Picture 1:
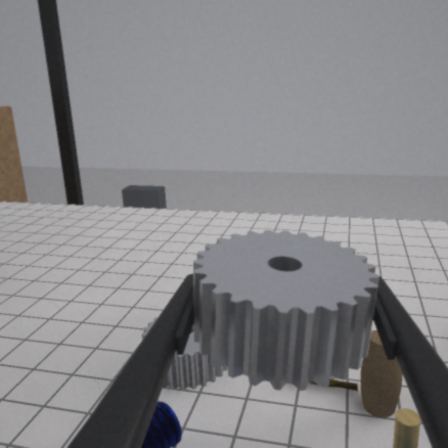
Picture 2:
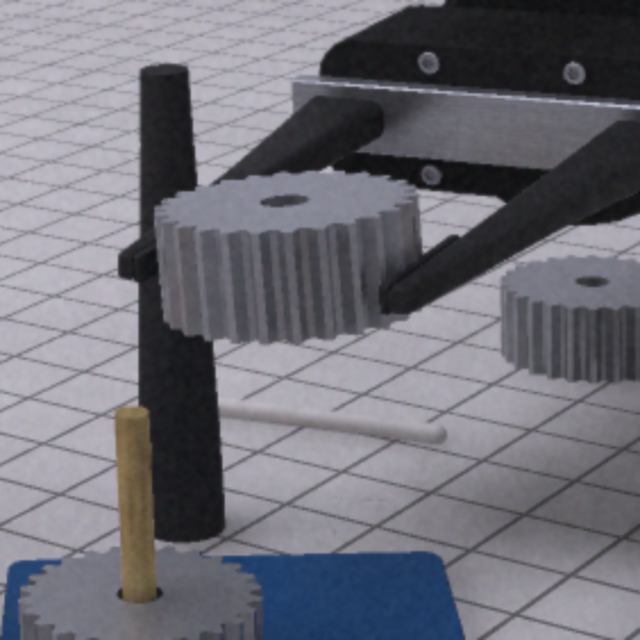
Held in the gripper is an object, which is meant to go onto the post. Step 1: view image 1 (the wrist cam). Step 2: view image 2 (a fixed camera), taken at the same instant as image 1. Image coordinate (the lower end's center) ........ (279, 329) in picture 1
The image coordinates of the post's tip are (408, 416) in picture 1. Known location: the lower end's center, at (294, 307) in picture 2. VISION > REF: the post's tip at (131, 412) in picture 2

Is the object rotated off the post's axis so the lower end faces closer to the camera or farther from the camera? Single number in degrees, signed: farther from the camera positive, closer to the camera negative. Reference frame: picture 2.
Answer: -3

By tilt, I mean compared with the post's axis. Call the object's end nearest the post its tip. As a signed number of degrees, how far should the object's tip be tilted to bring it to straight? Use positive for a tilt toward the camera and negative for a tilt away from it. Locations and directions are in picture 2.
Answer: -3°

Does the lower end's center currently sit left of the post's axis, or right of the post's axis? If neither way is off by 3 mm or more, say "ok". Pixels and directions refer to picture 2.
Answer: Right

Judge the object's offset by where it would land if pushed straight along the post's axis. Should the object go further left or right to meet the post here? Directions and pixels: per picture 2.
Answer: left

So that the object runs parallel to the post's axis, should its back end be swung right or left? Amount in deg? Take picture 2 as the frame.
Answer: Right, 3°

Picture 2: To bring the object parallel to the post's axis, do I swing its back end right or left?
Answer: Right

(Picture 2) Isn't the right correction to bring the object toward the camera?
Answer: No

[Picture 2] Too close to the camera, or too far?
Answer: Too close.
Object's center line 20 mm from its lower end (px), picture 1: (284, 266)
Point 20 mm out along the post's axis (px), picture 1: (413, 358)
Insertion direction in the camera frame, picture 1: [0.03, 0.96, 0.29]
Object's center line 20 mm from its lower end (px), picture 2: (285, 205)
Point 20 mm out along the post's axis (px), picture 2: (127, 317)
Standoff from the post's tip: 27.5 mm
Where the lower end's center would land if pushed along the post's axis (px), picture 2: (298, 442)
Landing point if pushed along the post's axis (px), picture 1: (280, 408)
